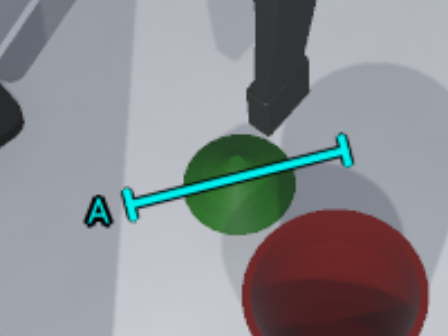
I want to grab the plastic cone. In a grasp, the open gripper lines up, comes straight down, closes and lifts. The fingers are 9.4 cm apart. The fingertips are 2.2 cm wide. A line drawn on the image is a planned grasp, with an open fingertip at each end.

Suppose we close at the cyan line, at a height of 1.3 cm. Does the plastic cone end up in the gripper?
No.
